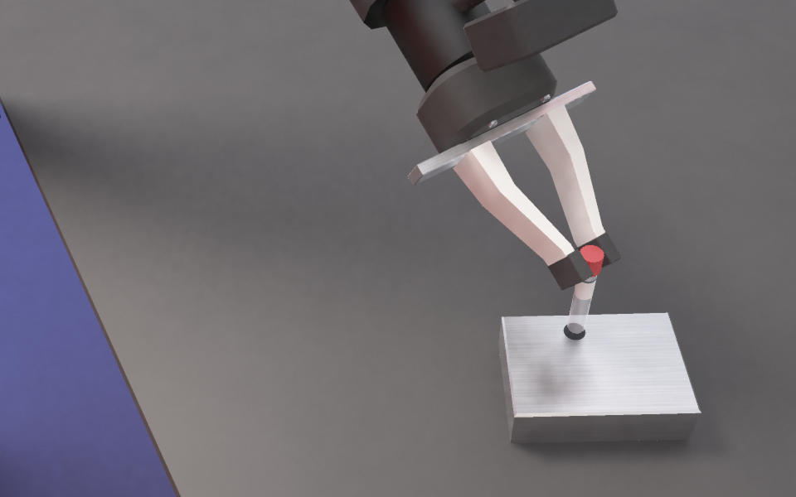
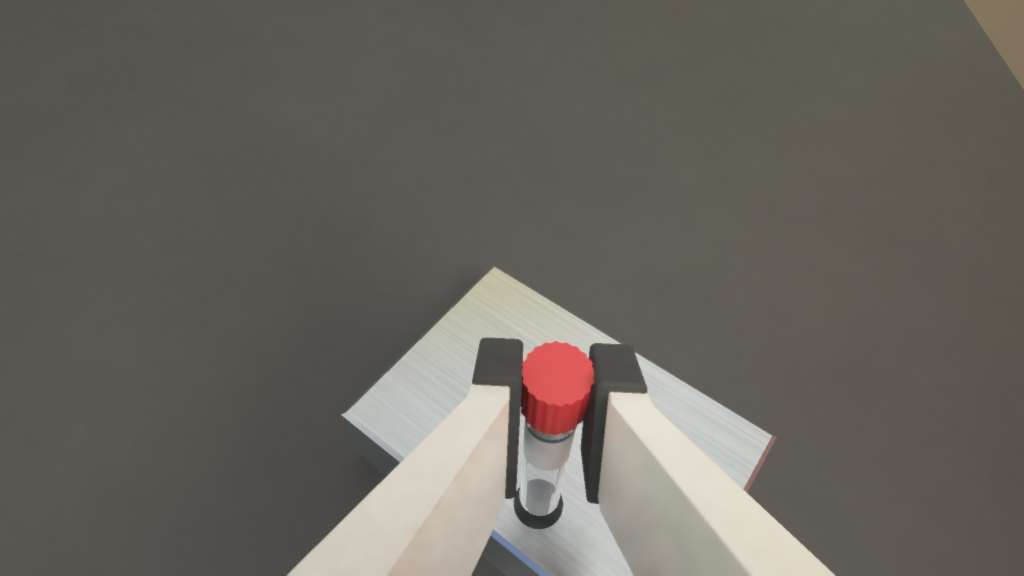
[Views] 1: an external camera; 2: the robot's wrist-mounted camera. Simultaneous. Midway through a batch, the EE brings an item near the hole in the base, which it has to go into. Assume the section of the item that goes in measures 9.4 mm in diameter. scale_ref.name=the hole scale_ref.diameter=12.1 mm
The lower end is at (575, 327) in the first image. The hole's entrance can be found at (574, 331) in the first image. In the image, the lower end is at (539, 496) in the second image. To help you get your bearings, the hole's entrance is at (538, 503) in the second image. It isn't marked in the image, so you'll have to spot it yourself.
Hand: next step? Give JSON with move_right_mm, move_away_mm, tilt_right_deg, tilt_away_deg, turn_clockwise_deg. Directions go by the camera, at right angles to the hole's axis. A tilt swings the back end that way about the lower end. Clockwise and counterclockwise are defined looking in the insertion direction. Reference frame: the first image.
{"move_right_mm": -0.2, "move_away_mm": 0.2, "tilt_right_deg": 0, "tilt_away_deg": 0, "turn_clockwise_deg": 0}

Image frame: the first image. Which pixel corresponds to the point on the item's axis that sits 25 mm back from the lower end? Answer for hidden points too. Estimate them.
(582, 298)

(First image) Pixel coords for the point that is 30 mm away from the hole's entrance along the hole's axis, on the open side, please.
(582, 296)

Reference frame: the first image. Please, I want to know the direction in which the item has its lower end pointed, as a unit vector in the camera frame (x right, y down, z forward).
[0.04, 0.69, 0.72]

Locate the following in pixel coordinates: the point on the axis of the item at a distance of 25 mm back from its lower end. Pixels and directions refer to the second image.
(545, 455)

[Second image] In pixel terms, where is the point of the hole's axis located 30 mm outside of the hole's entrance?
(545, 455)

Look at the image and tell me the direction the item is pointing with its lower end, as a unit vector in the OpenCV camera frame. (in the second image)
[-0.02, 0.60, 0.80]

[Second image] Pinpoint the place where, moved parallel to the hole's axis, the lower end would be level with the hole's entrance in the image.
(538, 502)

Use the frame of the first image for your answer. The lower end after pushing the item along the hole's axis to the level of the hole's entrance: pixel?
(574, 331)

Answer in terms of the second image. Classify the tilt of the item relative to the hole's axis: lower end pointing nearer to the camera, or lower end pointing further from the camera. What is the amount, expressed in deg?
0 degrees
